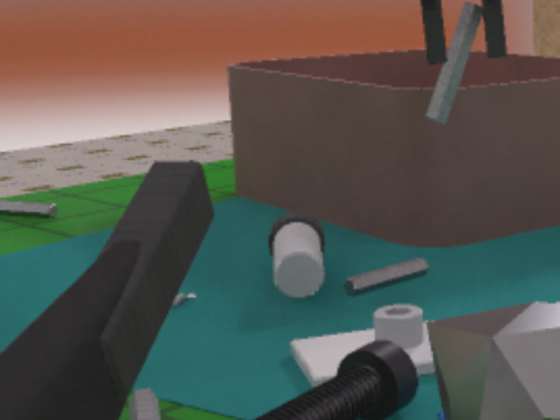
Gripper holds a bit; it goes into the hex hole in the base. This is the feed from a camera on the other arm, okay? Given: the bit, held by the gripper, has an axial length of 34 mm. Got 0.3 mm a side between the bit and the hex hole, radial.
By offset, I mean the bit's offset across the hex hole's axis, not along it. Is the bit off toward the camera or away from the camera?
away from the camera
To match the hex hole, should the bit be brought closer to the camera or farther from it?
Closer
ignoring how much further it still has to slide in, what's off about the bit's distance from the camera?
it's too far
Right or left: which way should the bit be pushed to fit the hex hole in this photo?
It should be pushed to the left.
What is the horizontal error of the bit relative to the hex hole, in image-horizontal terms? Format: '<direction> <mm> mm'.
right 12.5 mm
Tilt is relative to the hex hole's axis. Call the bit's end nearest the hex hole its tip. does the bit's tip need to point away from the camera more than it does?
yes
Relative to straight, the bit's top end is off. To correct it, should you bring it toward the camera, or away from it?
toward
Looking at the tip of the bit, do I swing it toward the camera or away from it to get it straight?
Away
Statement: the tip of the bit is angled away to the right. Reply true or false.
false
